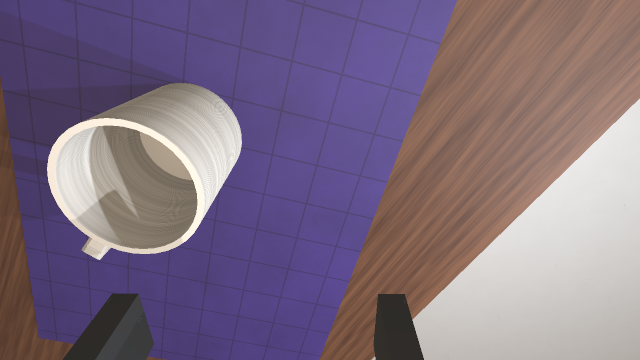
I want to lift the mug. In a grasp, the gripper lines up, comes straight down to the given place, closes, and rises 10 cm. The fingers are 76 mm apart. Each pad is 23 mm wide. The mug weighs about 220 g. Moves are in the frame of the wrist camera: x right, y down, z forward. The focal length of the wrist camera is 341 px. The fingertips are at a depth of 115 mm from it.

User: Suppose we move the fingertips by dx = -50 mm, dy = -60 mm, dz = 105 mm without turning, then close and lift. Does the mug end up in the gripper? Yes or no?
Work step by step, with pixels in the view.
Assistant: Open fingertips: (153, 158) and (271, 158)
Their height above the table: 44 mm
Way in: clear.
The fingers overlap it by 48 mm from their tips.
Width at the pads: 5 mm
Once gripped, the pads press on it about 10° from head-on.
Weight: about 220 g
Center of mass: (164, 161), 41 mm horizontally from the middle of where it's gripped
The pads can hold that.
Answer: Yes

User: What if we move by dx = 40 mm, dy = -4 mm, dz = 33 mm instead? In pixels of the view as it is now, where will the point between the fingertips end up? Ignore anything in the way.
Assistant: (366, 276)

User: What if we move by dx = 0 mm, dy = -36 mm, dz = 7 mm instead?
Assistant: (265, 207)

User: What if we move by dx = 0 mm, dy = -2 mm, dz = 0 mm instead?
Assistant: (261, 309)

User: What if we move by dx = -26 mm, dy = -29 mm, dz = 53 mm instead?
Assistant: (226, 213)

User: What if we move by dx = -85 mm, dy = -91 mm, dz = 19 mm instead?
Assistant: (54, 64)

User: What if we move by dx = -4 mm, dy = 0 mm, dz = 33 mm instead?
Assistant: (265, 286)

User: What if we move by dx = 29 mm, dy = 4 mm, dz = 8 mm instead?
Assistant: (346, 319)
